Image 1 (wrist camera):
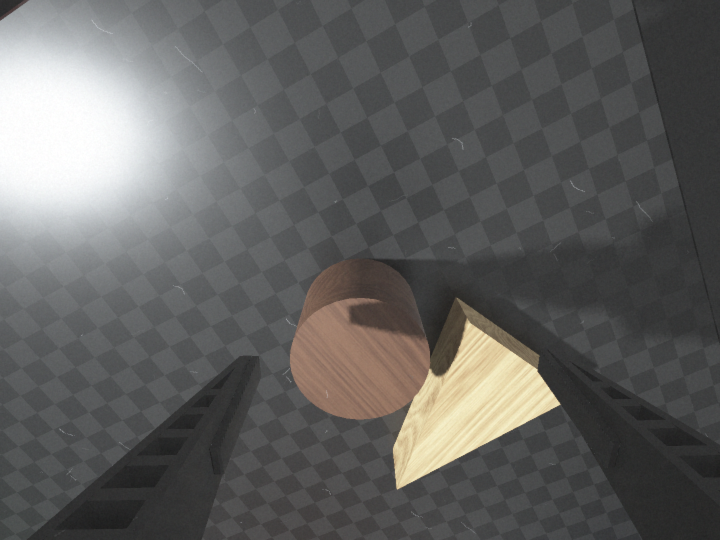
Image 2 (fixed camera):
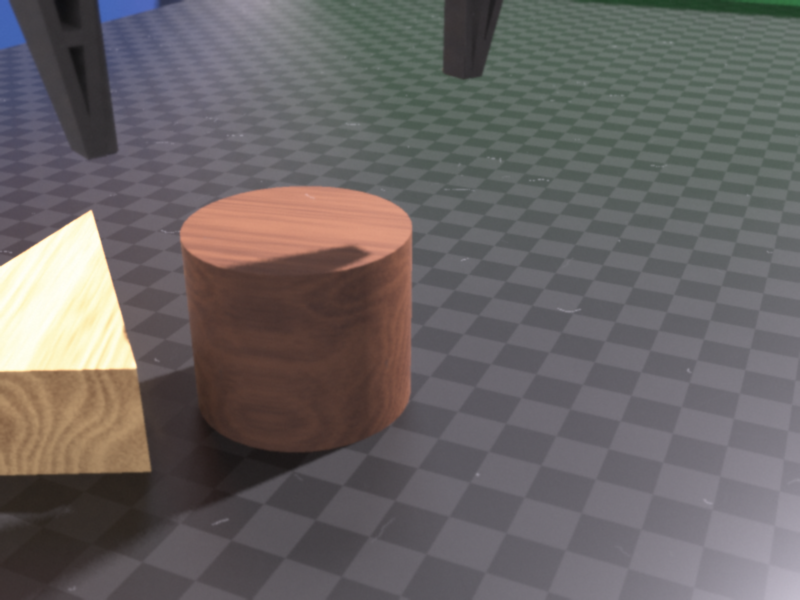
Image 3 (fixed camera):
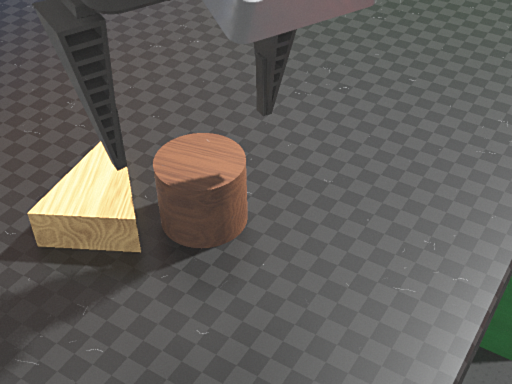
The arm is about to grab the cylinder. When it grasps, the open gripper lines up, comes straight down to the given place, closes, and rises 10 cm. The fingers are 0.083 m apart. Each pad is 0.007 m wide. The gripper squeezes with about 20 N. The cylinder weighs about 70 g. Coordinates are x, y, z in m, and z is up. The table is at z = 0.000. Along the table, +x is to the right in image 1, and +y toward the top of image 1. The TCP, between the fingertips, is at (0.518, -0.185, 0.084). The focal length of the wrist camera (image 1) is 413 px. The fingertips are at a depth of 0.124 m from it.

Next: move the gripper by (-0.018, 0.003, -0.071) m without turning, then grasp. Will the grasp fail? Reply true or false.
true

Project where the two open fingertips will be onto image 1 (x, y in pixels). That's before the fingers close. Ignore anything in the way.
(255, 273) and (435, 269)

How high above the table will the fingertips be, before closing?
0.012 m
